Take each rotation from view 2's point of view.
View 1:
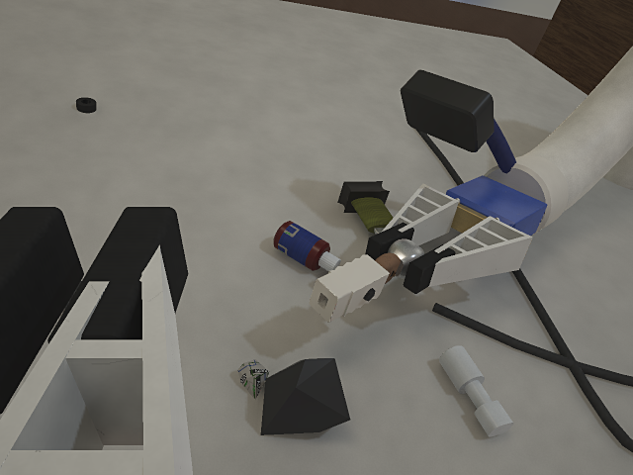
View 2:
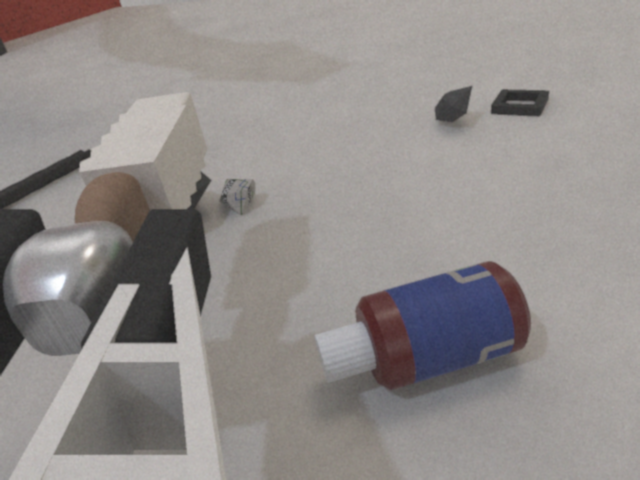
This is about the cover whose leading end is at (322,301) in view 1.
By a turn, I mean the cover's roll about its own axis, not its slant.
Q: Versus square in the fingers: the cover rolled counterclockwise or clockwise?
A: Counterclockwise

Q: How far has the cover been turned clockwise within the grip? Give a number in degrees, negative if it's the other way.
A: -8

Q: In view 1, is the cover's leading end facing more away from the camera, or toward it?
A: Toward
